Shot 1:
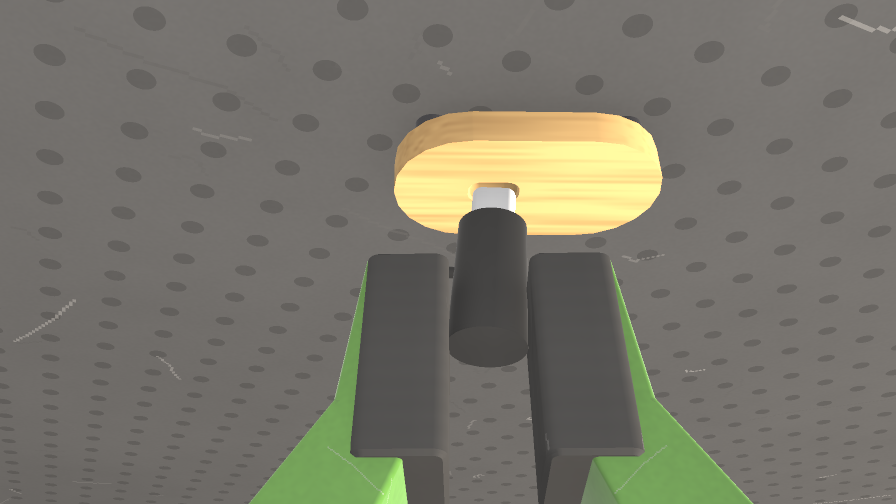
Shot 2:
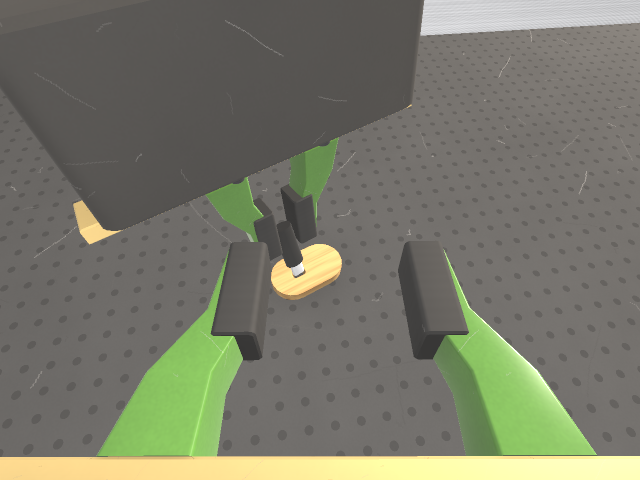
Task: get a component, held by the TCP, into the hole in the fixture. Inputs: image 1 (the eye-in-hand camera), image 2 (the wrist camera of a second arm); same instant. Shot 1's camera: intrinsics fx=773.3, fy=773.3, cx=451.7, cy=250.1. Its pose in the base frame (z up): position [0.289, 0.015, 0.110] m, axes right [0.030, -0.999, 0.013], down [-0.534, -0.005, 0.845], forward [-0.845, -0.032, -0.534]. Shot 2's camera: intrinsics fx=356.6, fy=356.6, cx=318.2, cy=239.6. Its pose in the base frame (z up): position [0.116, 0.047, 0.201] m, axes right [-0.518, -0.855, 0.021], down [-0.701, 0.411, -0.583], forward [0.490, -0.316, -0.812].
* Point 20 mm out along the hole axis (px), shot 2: (297, 250)
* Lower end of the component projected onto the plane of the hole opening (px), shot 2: (298, 272)
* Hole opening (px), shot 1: (493, 192)
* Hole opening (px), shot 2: (298, 272)

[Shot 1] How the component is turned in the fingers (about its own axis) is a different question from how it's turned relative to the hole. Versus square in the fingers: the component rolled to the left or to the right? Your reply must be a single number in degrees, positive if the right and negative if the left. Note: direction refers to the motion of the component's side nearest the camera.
0
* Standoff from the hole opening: 1 mm
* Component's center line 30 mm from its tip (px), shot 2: (281, 226)
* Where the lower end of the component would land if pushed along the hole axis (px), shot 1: (493, 192)
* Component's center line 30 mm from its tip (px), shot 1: (487, 346)
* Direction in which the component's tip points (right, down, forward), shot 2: [0.23, 0.74, 0.64]

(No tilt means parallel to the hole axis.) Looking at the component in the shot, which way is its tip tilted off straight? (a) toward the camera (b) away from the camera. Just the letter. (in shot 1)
b

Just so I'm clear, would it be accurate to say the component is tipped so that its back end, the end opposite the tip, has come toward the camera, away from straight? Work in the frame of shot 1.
Yes
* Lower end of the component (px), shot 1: (494, 196)

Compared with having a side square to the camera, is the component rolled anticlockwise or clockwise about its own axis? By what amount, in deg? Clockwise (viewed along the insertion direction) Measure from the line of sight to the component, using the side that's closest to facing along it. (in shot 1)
Anticlockwise, 1°
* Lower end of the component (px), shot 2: (298, 271)
